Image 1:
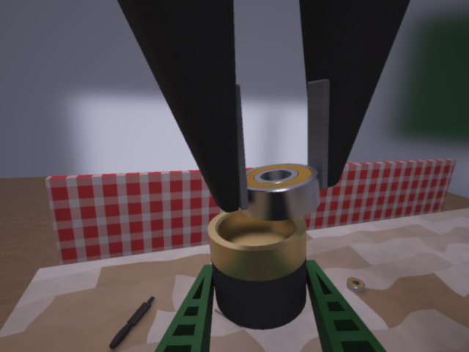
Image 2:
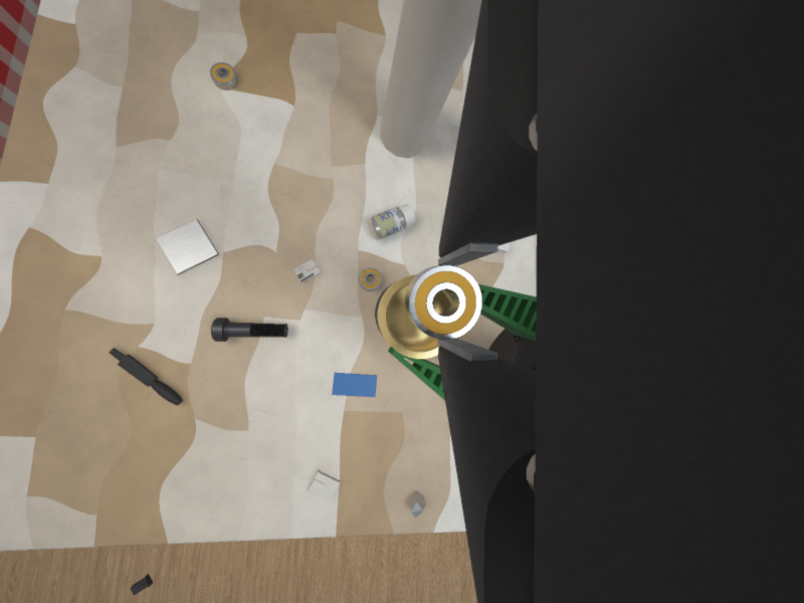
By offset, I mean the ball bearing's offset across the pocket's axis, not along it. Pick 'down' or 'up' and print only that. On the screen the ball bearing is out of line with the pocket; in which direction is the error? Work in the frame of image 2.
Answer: up
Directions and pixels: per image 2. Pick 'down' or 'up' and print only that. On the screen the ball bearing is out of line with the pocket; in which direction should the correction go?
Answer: down
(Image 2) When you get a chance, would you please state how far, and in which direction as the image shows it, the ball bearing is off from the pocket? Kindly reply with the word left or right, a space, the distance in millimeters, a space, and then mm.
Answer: right 5.4 mm
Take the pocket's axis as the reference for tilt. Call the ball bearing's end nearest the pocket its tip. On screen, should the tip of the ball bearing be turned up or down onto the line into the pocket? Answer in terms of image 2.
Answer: down
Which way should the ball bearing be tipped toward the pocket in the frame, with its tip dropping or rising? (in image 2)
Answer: dropping
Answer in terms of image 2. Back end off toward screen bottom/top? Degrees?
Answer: Toward screen bottom, 5°
